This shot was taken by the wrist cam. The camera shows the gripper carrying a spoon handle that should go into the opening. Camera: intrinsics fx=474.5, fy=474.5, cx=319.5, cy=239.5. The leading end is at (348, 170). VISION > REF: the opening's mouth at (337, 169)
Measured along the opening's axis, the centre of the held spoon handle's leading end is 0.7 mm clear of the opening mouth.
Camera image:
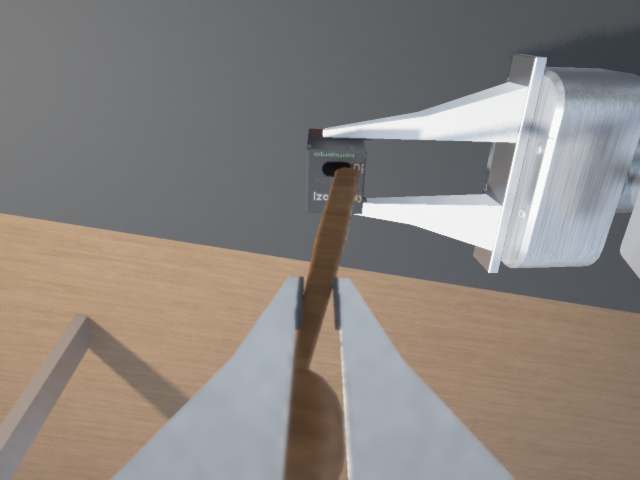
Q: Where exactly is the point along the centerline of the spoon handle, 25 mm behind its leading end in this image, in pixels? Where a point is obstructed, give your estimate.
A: (342, 194)
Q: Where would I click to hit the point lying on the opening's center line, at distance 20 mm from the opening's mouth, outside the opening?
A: (338, 182)
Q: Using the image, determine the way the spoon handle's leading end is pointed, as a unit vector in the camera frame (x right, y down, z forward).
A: [0.15, -0.53, 0.84]
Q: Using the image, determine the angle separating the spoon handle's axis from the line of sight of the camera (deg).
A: 24
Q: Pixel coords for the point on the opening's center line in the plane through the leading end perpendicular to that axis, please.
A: (337, 169)
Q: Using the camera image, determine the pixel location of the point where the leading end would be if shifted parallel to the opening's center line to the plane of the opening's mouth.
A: (348, 169)
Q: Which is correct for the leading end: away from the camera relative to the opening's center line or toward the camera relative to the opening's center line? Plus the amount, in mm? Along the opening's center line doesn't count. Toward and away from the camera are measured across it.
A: 1 mm away
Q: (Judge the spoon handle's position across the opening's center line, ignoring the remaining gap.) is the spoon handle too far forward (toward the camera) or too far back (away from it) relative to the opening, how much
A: too far back, 1 mm
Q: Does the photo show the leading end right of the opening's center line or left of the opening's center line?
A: right
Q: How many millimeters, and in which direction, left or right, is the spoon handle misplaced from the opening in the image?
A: 5 mm, right
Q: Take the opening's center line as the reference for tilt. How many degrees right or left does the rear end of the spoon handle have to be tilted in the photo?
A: 9° right.
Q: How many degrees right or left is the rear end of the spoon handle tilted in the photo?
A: 9° left.
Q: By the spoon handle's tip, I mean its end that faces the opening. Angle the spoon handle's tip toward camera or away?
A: away
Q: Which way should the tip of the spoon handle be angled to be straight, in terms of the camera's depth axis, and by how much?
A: Away from the camera, 6°
